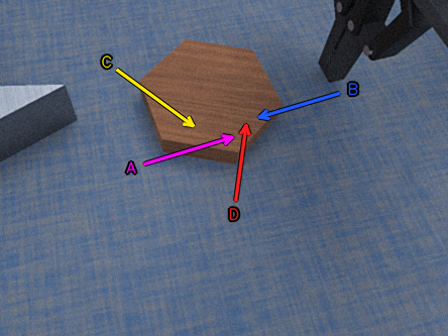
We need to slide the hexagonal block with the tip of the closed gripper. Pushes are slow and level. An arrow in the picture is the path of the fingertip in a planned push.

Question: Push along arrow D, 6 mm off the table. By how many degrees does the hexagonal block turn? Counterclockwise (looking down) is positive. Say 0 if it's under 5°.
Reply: 22
